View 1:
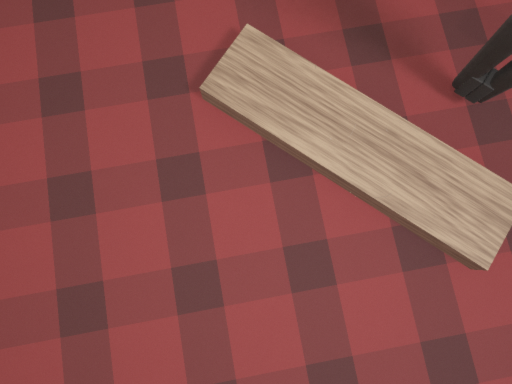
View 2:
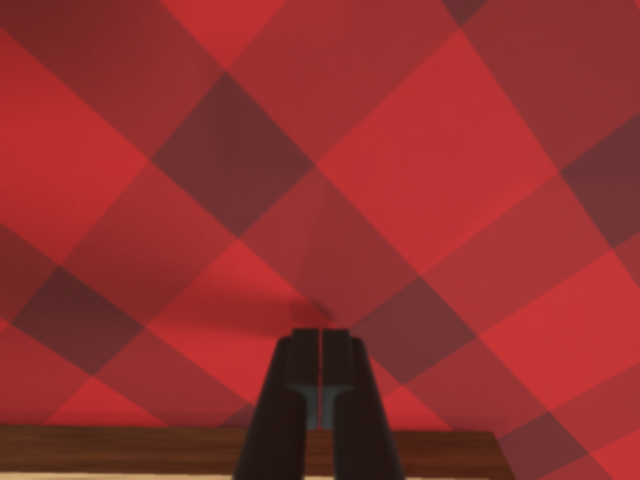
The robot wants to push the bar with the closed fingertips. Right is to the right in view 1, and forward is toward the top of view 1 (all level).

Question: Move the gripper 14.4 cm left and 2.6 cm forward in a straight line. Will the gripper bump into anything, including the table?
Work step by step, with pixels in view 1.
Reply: Path of the gripper's tip: [468, 90] to [197, 44]
Height above the table: 0.8 cm to 0.8 cm
After 7.8 cm, a finger hits the bar at [318, 67].
Answer: Yes.
